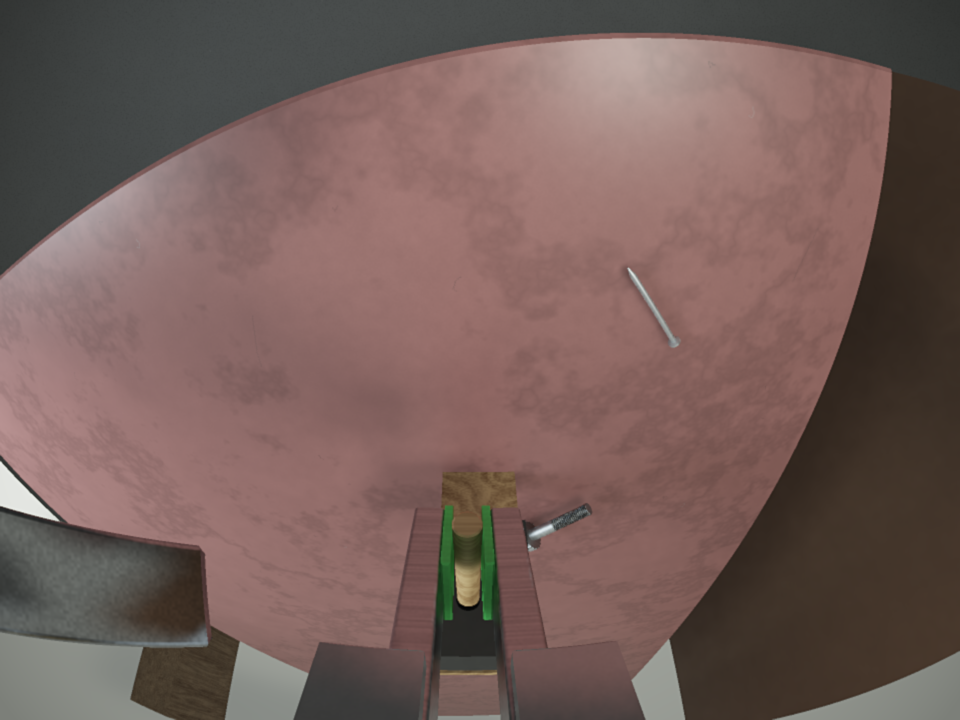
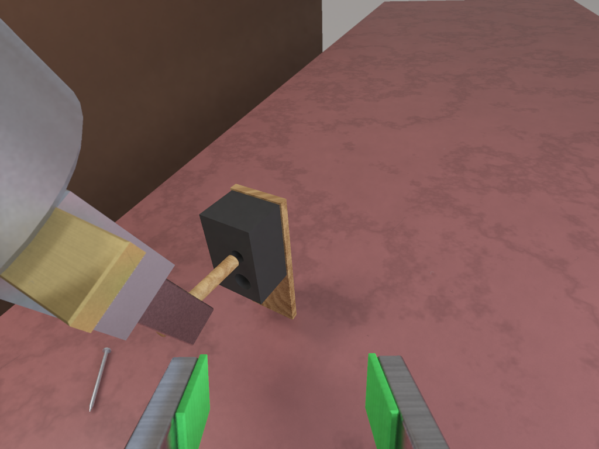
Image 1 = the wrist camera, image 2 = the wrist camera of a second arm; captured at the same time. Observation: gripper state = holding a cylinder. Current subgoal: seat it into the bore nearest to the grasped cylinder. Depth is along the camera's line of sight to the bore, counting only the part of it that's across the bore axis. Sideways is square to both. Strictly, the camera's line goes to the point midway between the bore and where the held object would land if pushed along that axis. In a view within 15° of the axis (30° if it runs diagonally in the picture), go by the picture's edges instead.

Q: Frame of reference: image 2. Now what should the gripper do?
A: It's lined up and straight, so guide it straight in.
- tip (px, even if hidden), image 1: (468, 596)
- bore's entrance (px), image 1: (468, 600)
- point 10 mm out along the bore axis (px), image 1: (468, 591)
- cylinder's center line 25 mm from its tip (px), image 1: (467, 570)
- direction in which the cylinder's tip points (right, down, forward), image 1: [-0.02, 0.78, 0.62]
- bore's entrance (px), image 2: (237, 256)
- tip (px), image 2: (233, 260)
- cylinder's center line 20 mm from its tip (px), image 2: (210, 282)
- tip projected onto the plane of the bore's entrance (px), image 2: (237, 256)
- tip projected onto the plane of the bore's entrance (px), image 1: (468, 599)

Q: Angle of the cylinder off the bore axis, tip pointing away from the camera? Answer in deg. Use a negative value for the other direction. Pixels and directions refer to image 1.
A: 0
